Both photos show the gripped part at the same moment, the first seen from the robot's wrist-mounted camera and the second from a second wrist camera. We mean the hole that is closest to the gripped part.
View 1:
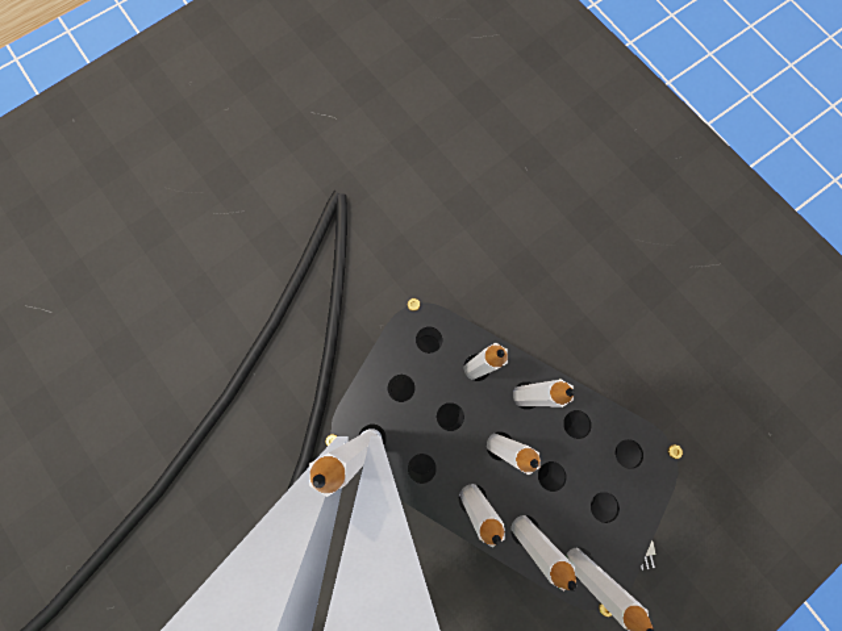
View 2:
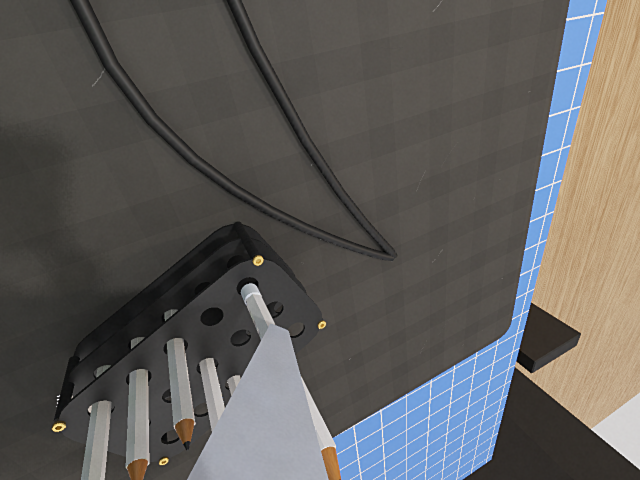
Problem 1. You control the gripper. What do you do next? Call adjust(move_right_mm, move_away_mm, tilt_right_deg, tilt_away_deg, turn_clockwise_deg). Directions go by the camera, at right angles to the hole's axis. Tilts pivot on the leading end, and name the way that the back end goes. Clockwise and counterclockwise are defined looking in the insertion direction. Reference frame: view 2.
adjust(0.2, 0.2, 0, 0, 0)
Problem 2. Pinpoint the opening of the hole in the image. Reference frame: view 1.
(372, 438)
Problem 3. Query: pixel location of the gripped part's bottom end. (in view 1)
(371, 439)
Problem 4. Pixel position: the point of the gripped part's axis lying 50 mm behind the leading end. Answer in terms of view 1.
(352, 454)
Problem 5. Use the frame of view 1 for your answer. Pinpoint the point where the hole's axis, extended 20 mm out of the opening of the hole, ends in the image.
(366, 443)
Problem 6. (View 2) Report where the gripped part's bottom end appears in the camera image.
(248, 289)
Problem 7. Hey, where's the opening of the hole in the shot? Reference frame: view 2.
(247, 286)
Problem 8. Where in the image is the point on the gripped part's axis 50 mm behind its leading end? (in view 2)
(283, 365)
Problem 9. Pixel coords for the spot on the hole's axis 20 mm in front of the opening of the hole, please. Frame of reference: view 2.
(259, 311)
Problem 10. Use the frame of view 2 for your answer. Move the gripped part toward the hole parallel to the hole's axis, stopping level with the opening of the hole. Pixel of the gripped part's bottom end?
(247, 286)
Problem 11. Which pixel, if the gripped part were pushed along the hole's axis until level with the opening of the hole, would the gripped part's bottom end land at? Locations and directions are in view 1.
(372, 439)
